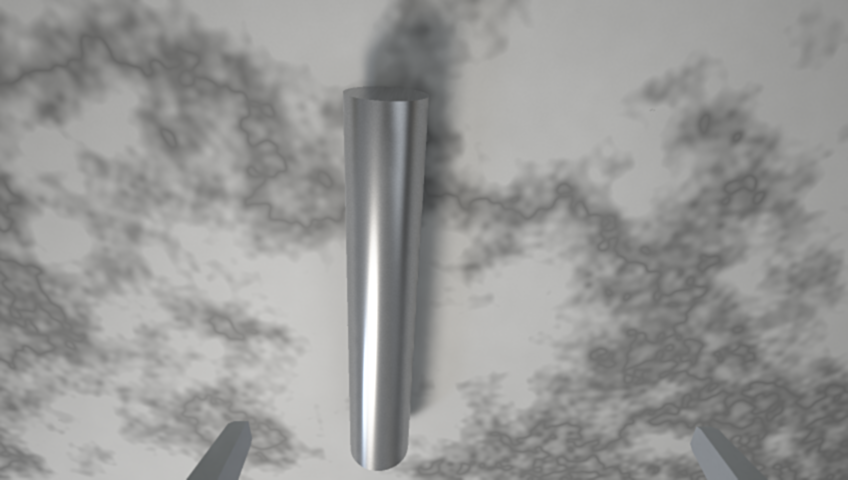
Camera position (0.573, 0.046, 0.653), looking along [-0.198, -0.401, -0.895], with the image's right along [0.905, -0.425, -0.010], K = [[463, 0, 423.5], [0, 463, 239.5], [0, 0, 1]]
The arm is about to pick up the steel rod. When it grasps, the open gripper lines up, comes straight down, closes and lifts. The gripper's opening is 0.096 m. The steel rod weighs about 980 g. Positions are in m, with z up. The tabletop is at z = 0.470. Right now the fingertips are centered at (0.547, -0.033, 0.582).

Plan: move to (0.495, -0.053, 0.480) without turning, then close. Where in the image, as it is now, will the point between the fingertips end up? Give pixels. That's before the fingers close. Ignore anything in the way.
(365, 310)

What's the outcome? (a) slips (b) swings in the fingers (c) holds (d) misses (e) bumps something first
c
